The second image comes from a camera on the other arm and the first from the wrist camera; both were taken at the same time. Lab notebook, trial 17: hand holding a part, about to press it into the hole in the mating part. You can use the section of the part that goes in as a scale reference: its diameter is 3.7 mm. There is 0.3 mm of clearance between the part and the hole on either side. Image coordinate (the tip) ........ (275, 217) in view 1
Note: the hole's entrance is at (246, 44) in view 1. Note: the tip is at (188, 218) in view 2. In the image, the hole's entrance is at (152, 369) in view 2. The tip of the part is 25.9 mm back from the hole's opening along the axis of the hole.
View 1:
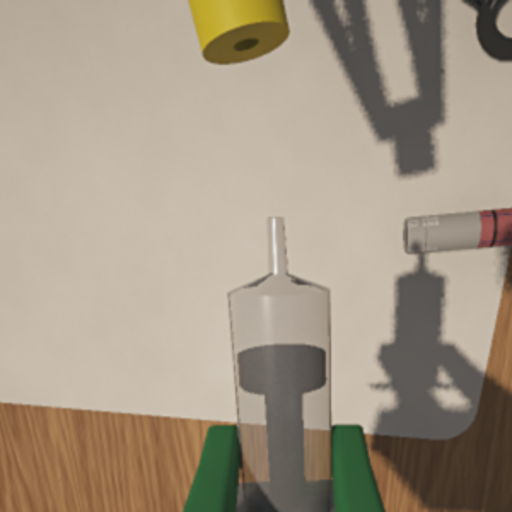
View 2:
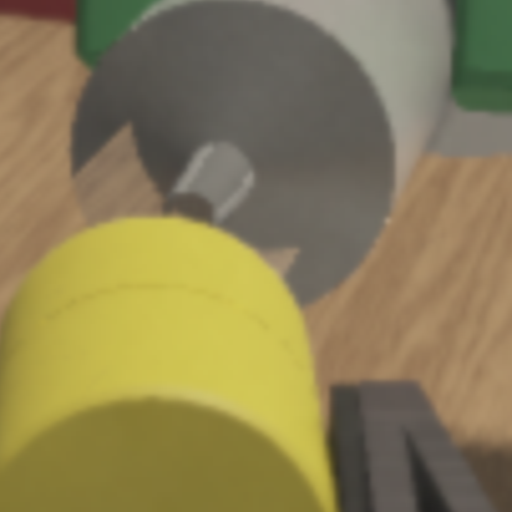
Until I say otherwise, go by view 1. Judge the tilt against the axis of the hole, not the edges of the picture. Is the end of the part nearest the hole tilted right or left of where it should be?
right
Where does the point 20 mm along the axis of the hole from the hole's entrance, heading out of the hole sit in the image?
(277, 179)
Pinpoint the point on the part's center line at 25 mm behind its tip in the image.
(281, 355)
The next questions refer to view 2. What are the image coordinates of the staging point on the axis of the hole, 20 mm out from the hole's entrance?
(152, 250)
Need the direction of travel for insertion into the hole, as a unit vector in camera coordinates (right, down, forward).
[0.00, 0.33, -0.94]
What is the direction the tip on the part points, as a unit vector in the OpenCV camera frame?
[-0.21, 0.33, -0.92]
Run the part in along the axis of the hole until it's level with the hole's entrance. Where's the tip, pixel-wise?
(195, 367)
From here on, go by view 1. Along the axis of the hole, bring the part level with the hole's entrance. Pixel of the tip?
(234, 47)
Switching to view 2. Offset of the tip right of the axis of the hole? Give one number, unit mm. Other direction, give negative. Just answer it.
2.0
